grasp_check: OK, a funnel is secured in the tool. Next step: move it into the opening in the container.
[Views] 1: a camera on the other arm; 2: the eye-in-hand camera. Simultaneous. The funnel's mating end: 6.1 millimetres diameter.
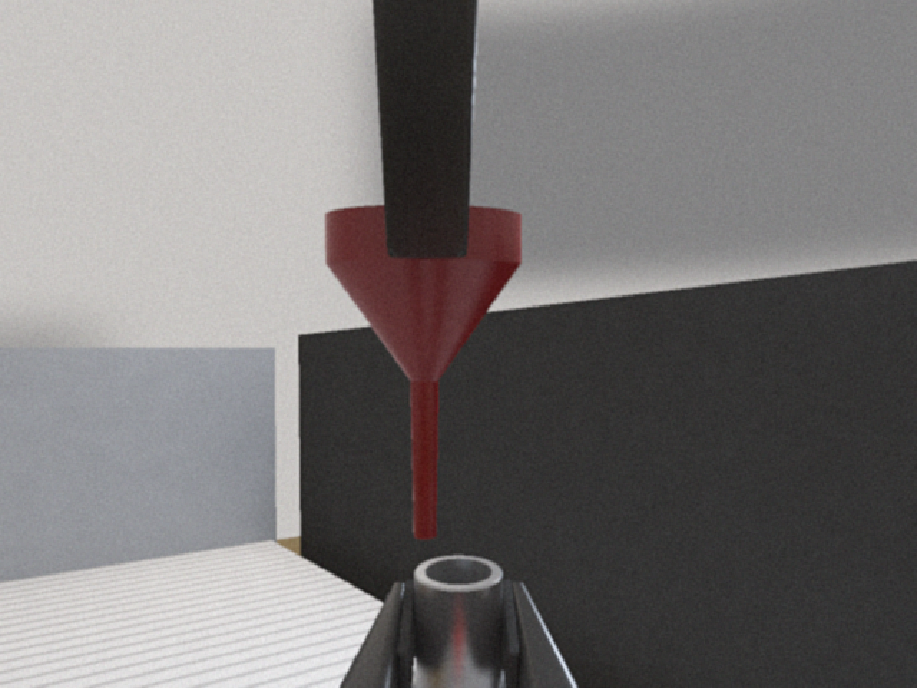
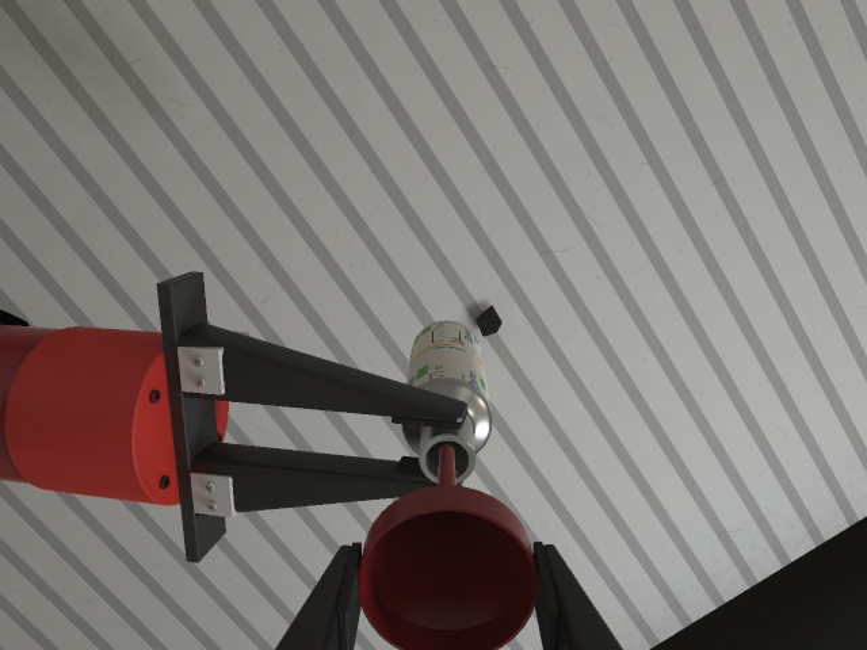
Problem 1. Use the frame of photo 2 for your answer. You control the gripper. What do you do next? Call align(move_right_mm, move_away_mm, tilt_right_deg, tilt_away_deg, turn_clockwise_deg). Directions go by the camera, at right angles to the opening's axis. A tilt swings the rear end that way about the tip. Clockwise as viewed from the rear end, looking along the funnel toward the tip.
align(0.1, 7.3, 0, 0, 0)
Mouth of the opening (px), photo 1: (458, 571)
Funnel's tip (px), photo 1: (424, 535)
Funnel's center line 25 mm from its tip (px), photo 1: (424, 422)
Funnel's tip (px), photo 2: (446, 451)
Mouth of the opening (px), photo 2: (447, 460)
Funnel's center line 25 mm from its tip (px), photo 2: (447, 490)
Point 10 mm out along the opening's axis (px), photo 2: (447, 474)
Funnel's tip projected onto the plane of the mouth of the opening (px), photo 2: (446, 440)
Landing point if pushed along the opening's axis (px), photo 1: (425, 571)
